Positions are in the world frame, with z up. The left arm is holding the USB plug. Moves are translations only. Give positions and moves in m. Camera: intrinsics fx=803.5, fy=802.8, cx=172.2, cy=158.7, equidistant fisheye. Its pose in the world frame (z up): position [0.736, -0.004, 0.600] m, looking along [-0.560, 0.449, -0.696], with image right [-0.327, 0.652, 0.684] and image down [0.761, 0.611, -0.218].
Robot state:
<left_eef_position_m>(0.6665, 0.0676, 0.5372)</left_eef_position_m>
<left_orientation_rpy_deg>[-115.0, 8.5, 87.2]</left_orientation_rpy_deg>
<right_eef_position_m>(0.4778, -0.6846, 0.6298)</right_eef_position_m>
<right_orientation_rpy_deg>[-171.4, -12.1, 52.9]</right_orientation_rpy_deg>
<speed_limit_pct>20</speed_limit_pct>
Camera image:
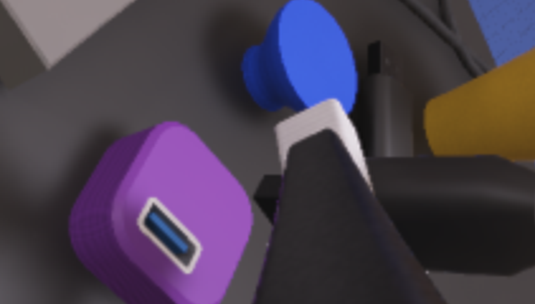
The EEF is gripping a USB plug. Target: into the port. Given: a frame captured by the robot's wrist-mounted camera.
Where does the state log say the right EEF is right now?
(0.4778, -0.6846, 0.6298)
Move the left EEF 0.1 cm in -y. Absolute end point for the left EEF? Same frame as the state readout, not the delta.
(0.6665, 0.0666, 0.5372)
